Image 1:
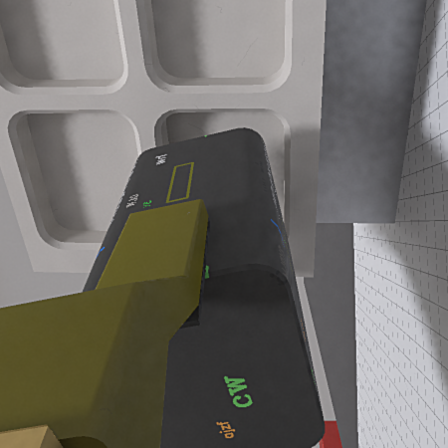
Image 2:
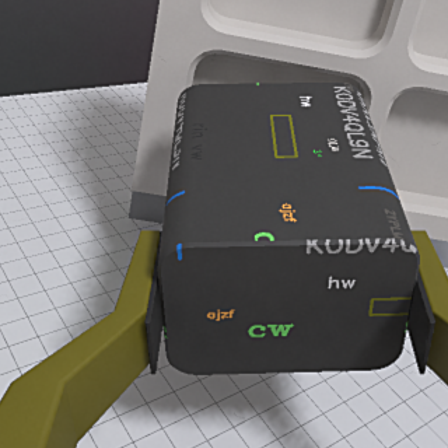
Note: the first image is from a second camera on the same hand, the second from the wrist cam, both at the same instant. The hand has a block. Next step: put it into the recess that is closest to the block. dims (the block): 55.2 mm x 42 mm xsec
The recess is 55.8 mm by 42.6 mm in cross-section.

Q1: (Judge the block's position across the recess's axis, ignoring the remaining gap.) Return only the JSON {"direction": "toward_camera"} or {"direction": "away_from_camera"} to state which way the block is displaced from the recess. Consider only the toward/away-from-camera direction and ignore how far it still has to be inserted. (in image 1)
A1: {"direction": "away_from_camera"}

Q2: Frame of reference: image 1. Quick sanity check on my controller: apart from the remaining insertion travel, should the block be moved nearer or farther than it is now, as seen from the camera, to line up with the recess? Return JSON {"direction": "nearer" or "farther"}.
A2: {"direction": "nearer"}

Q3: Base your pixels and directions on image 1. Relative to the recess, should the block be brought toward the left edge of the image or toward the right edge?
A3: It should be brought toward the right edge.

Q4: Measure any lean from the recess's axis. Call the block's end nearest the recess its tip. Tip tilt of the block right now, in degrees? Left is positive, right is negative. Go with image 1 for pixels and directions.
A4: +5.1°

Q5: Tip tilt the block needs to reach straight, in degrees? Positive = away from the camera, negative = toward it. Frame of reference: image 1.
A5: -3.3°

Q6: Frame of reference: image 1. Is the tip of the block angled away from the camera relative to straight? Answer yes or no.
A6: yes

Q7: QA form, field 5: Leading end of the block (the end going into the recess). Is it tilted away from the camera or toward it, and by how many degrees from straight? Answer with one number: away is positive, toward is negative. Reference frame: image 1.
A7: 3.3°

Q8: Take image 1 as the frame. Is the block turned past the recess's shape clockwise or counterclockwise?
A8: counterclockwise

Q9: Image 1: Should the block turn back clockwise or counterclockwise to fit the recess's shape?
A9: clockwise
